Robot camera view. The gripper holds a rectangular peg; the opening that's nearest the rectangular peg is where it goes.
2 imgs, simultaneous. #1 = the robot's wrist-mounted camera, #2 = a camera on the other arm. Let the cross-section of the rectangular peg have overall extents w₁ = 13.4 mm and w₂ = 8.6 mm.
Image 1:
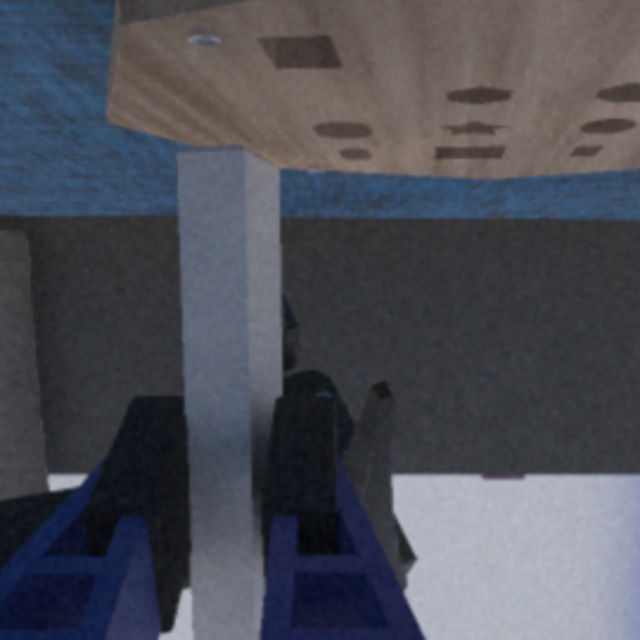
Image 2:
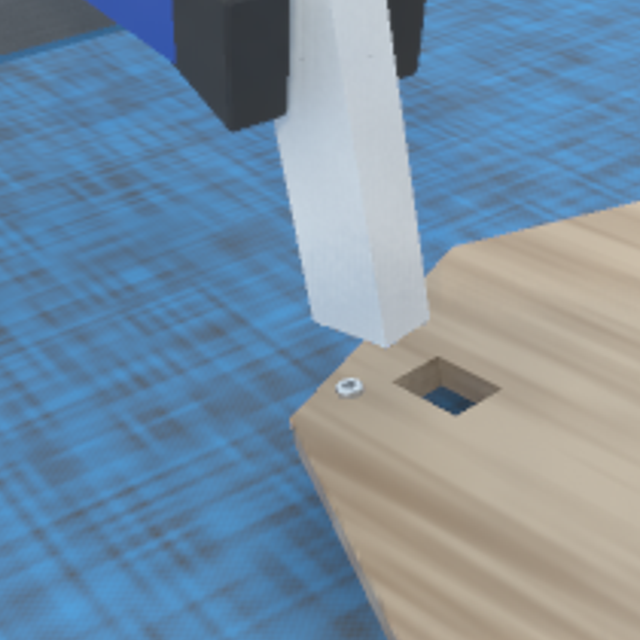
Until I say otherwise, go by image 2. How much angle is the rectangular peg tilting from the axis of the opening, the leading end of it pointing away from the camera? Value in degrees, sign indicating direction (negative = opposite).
-1

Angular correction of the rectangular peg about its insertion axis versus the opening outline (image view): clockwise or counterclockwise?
clockwise

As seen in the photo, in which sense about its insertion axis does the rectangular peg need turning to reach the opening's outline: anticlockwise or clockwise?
clockwise

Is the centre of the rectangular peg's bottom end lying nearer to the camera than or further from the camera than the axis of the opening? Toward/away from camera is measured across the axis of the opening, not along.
Nearer

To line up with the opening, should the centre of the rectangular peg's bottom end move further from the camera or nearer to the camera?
Further

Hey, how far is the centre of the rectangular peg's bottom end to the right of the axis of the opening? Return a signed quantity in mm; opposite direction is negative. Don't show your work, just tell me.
-8.9

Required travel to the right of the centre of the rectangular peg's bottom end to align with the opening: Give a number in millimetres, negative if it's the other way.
8.9

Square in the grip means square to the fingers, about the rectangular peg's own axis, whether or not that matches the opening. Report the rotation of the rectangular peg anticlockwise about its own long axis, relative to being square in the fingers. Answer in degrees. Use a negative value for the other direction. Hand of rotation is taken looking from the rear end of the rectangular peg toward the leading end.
14

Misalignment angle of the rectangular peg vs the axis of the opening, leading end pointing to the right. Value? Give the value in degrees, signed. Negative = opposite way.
0
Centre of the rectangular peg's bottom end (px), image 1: (230, 154)
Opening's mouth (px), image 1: (301, 53)
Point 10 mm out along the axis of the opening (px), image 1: (302, 136)
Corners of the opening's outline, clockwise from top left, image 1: (255, 37), (330, 35), (343, 67), (276, 69)
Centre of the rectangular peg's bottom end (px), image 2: (372, 325)
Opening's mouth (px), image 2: (446, 385)
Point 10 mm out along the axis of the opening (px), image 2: (438, 324)
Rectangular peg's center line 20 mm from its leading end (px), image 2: (349, 186)
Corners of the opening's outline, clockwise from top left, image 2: (391, 381), (437, 356), (502, 388), (455, 416)
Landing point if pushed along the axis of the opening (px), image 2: (385, 403)
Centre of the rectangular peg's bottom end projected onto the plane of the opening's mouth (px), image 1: (228, 47)

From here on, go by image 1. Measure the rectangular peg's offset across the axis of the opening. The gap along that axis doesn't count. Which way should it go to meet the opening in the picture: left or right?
Right

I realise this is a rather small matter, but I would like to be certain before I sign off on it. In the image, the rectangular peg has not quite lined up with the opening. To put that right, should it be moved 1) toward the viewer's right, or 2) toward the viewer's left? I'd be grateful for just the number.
1

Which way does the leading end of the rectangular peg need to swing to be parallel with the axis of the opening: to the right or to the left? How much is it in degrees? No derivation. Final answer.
0 deg
